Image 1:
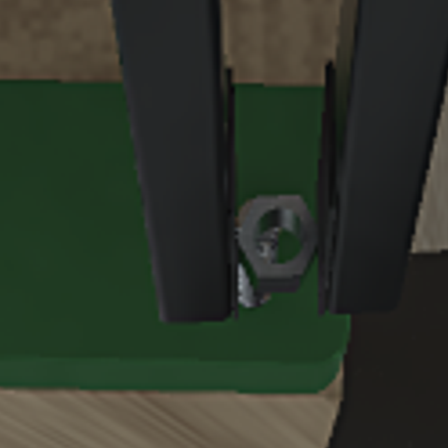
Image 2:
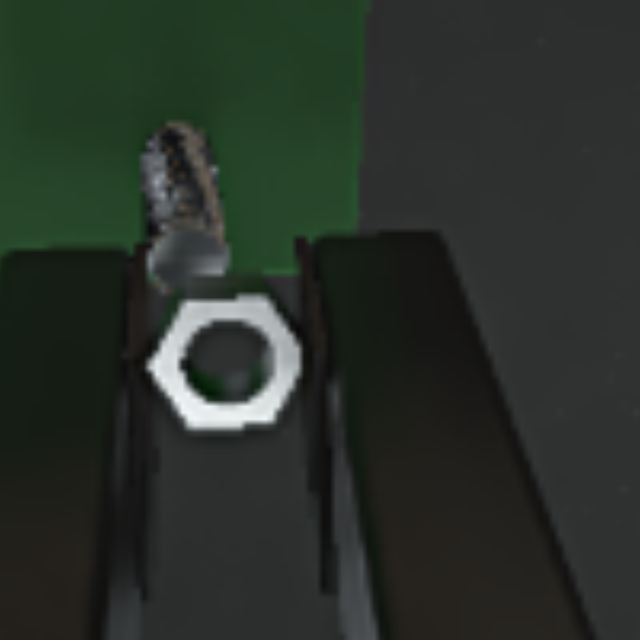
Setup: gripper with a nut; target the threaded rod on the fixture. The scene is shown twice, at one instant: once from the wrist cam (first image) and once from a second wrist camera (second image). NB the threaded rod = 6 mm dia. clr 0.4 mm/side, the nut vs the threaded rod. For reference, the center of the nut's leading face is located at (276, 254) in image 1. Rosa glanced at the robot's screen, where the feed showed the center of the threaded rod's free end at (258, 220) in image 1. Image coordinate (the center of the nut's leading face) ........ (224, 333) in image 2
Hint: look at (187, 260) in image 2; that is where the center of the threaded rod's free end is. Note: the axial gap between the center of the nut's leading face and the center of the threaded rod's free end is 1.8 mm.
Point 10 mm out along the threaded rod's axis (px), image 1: (261, 182)
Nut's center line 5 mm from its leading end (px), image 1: (278, 236)
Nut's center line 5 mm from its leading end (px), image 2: (228, 362)
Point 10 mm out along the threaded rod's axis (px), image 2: (193, 318)
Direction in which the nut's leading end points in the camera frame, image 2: [-0.04, -0.37, 0.93]
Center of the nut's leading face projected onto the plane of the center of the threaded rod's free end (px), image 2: (223, 323)
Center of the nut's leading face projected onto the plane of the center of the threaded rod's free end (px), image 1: (276, 261)
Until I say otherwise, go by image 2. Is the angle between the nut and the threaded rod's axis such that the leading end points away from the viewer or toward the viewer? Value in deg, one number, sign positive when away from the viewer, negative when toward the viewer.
1
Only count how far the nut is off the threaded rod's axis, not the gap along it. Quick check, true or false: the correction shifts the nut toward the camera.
True
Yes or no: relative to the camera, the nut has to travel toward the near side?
Yes
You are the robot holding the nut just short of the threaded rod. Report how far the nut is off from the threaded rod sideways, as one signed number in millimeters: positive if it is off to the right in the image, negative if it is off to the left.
+2.0 mm
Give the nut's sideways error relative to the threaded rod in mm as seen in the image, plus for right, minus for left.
+2.0 mm
